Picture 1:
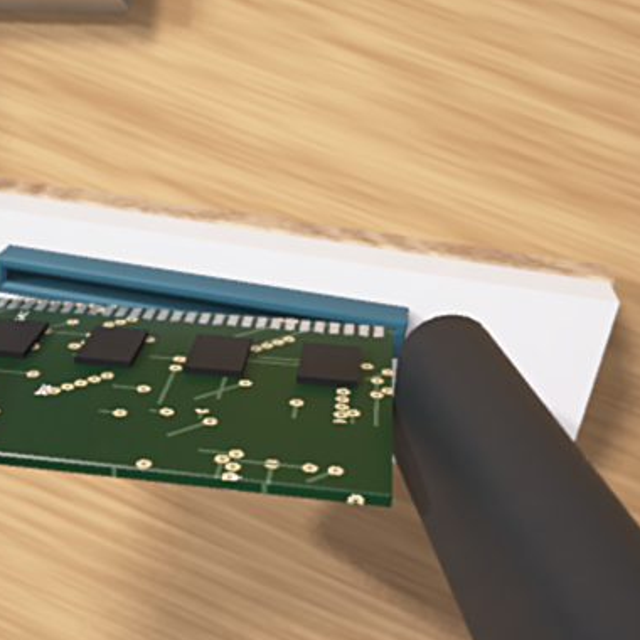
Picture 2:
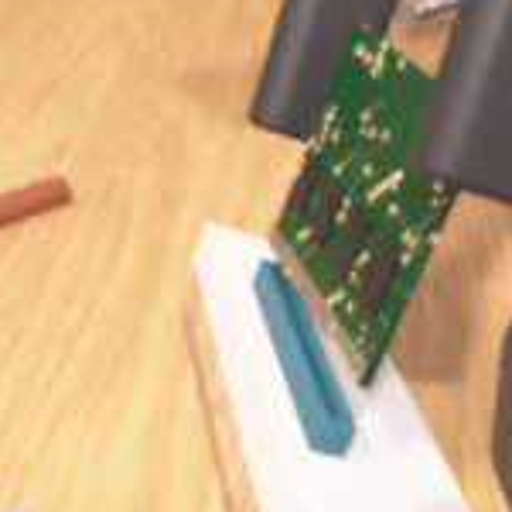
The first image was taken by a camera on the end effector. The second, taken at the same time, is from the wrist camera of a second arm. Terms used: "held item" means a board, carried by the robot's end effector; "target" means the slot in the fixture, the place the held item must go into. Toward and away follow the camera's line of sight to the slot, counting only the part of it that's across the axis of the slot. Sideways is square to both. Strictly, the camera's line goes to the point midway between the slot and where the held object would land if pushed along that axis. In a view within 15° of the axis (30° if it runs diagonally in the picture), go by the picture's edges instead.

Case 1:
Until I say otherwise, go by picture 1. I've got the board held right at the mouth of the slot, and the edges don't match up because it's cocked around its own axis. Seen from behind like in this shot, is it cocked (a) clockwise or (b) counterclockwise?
b
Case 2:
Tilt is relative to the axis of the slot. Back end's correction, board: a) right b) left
b
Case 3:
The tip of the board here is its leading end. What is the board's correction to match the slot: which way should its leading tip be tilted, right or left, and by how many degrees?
Right, 2 degrees
